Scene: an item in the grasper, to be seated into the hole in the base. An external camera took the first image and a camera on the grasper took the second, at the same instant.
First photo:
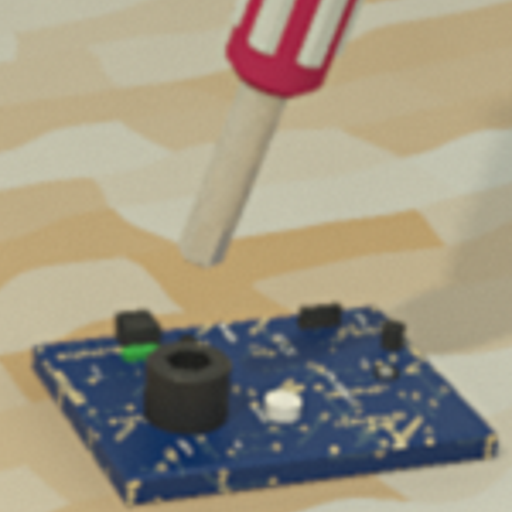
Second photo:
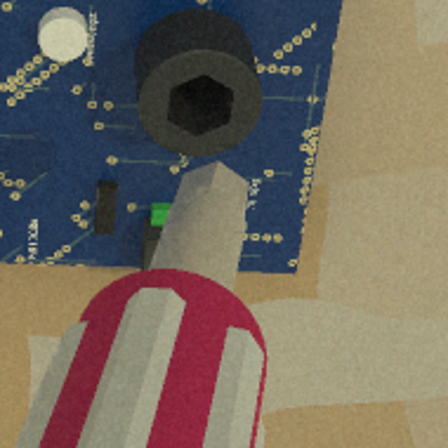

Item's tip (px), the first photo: [199, 256]
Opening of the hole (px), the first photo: [188, 360]
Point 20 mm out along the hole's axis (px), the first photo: [194, 273]
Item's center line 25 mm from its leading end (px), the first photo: [239, 154]
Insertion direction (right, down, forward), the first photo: [-0.01, 0.88, 0.47]
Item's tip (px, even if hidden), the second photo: [214, 194]
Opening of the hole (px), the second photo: [200, 105]
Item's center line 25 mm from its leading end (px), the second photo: [192, 273]
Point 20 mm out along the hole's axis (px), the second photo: [212, 182]
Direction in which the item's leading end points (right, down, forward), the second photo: [0.21, -0.40, 0.89]
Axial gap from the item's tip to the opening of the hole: 0.024 m
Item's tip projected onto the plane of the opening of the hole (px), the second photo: [199, 99]
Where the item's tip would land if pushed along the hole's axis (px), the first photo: [191, 362]
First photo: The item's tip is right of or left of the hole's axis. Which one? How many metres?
0.001 m right
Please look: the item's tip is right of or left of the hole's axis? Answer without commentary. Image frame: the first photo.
Right
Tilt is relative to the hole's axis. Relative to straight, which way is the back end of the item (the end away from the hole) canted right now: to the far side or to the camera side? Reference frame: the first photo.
Camera side
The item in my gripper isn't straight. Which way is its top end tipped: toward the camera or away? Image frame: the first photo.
Toward the camera.
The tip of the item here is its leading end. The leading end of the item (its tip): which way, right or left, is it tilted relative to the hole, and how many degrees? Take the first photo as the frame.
Left, 15°
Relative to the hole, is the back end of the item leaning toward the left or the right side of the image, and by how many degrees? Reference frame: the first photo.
Toward the right side, 15 degrees
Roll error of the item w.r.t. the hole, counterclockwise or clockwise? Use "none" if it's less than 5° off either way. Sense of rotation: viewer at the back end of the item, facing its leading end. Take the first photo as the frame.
none
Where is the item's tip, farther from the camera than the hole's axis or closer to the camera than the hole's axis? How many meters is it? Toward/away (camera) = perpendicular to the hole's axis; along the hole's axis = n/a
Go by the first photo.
0.001 m closer
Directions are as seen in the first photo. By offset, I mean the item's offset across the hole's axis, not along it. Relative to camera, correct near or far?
Far
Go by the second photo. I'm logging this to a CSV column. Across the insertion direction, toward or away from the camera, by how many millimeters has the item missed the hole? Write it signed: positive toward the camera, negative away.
1
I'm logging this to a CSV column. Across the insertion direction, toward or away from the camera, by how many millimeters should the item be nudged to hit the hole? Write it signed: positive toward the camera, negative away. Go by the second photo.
-1
